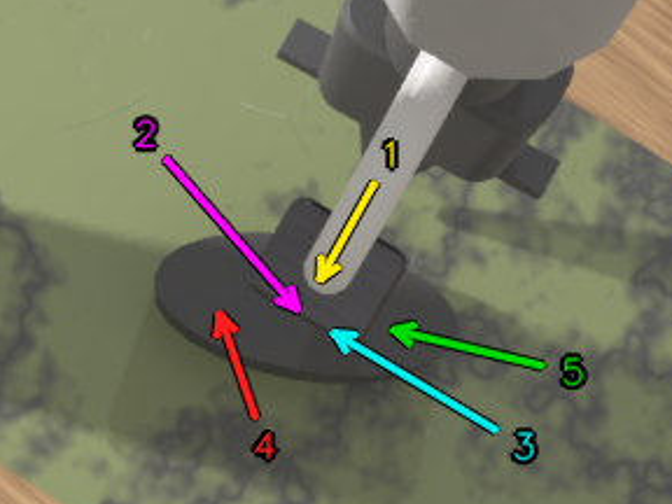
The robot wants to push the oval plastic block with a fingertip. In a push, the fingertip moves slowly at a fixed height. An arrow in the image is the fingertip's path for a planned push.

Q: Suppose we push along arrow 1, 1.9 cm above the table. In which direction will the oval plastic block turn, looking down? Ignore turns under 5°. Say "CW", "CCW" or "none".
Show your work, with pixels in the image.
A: The push goes from (374, 183) to (320, 279).
In the image, it goes mostly down.
The center of mass is at (302, 309).
The push's line passes through the center of mass.
Pushing down, through the center of mass, slides it with almost no turn.
Answer: none
